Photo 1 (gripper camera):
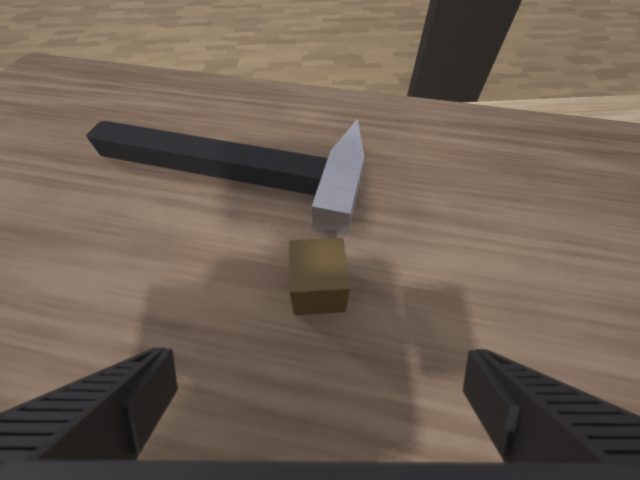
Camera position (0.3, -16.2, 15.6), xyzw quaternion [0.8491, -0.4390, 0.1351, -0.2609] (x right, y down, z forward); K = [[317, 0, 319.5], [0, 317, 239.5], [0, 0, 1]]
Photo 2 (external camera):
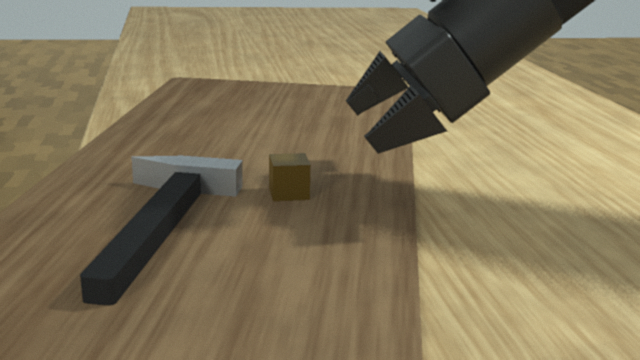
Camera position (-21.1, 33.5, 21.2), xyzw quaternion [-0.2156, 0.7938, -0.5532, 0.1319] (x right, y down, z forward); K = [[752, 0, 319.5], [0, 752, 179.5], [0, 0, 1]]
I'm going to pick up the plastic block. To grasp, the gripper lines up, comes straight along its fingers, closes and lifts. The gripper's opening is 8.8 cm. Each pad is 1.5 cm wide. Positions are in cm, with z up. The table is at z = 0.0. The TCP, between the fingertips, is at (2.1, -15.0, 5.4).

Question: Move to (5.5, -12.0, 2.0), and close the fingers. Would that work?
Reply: Yes.

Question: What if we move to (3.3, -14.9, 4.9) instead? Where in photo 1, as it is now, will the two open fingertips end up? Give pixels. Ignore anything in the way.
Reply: (208, 339) and (470, 340)

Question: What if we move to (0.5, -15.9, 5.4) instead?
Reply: (151, 439) and (474, 441)

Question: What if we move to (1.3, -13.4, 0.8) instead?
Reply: (176, 385) and (381, 386)

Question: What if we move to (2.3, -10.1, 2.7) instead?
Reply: (127, 309) and (333, 310)
